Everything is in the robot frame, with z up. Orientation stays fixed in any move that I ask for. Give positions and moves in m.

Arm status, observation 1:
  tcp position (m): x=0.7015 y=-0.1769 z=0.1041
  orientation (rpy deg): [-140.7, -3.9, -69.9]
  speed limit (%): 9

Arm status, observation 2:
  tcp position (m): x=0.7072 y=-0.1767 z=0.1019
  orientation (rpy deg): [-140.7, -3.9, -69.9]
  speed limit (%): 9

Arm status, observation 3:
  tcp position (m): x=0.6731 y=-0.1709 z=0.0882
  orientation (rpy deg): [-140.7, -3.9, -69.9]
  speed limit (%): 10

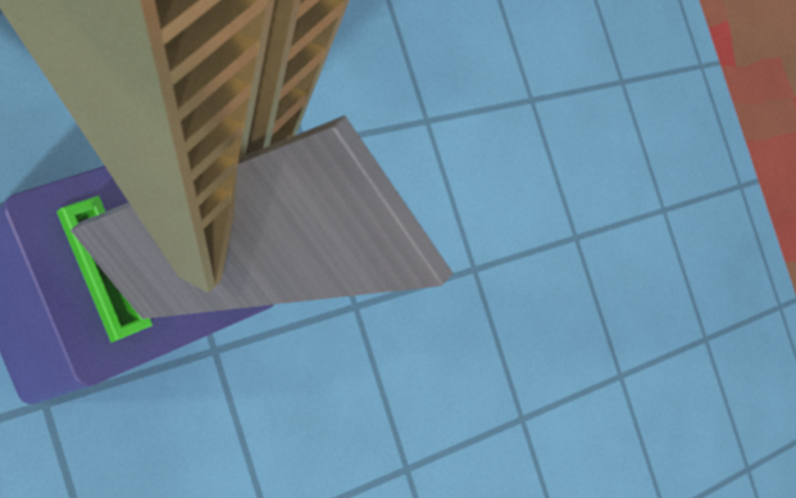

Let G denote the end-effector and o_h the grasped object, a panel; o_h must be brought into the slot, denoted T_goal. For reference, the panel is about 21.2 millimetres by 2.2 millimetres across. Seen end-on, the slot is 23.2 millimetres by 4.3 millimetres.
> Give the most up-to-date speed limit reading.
10%

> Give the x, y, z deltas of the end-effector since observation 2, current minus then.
x=-0.0341 y=0.0058 z=-0.0137

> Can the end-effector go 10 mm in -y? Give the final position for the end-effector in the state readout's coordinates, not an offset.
x=0.6731 y=-0.1809 z=0.0882

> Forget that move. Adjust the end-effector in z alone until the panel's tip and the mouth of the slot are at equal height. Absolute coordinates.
x=0.6731 y=-0.1709 z=0.0806
